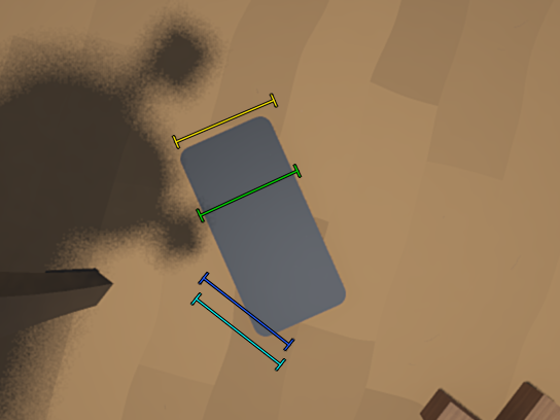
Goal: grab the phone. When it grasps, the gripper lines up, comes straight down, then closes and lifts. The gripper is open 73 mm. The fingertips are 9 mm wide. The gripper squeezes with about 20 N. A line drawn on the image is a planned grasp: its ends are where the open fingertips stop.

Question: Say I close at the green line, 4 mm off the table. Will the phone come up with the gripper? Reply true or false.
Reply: true
